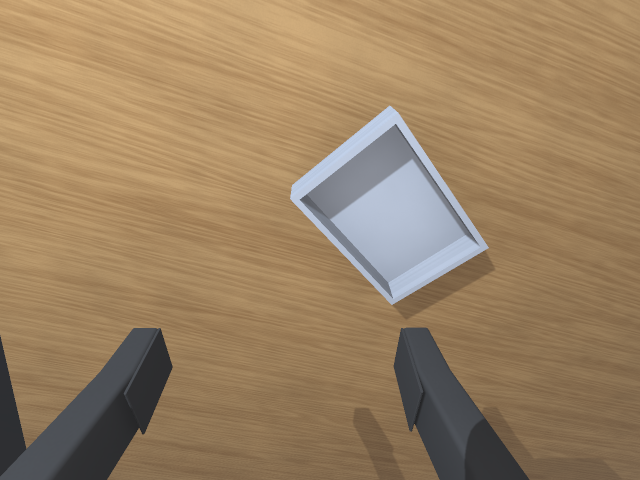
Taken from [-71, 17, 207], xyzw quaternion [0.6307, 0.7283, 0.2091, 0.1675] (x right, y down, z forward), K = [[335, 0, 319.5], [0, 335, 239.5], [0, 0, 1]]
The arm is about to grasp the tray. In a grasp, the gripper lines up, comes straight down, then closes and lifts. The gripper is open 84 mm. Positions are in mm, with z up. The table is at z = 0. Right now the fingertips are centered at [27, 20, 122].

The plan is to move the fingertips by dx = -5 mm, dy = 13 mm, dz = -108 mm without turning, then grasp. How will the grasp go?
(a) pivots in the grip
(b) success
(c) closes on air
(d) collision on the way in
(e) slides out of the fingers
b

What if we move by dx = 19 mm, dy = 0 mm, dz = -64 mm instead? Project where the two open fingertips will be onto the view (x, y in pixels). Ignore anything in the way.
[213, 280] and [363, 280]

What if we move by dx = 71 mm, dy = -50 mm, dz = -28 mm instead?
[100, 389] and [260, 388]

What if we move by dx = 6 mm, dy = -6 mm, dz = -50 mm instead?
[193, 276] and [361, 276]

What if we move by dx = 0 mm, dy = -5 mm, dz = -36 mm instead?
[184, 283] and [368, 284]
